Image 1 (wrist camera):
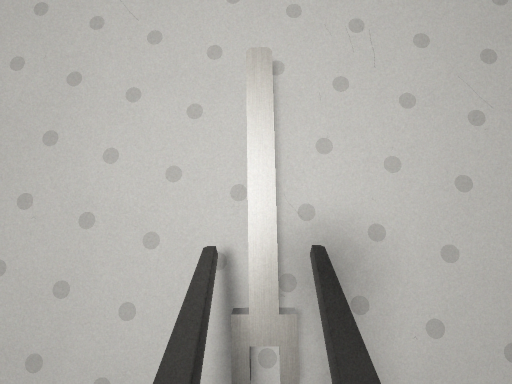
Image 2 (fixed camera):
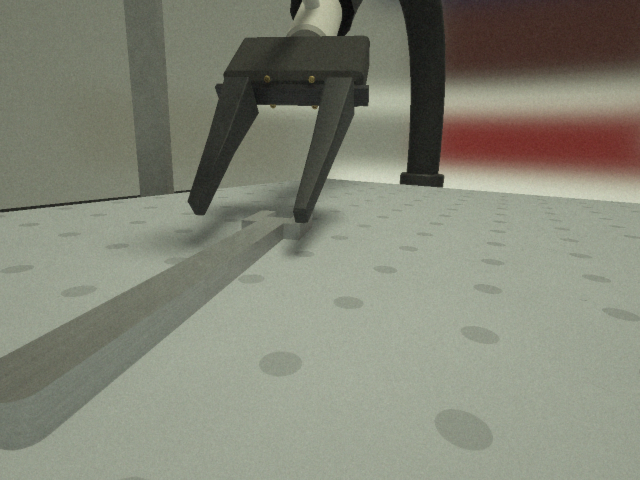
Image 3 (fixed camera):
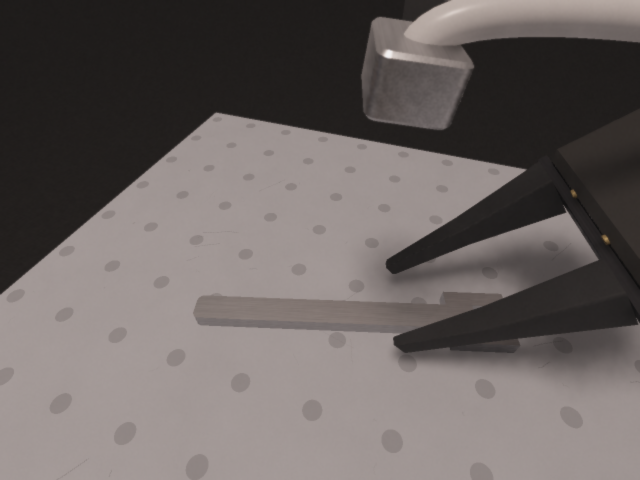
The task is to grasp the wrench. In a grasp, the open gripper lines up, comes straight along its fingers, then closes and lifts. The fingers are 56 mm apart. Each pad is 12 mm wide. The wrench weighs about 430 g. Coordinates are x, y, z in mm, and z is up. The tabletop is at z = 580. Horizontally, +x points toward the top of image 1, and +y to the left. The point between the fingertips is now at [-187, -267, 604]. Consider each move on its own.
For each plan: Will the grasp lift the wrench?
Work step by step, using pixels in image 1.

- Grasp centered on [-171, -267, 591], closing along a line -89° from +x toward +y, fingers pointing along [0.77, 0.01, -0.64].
Open fingertips: [221, 224] and [305, 223]
Their height above the table: 11 mm
Way in: clear.
The fingers overlap it by 7 mm from their tips.
Width at the pads: 18 mm
Once gripped, the pads press on it head-on.
Weight: about 430 g
Center of mass: [262, 219]
The pads can hold that.
Answer: Yes.

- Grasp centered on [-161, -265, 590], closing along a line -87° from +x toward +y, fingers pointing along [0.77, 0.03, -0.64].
Open fingertips: [219, 209] and [302, 205]
Their height above the table: 10 mm
Way in: clear.
The fingers overlap it by 9 mm from their tips.
Width at the pads: 18 mm
Once gripped, the pads press on it head-on.
Weight: about 430 g
Center of mass: [262, 219]
The pads can hold that.
Answer: Yes.
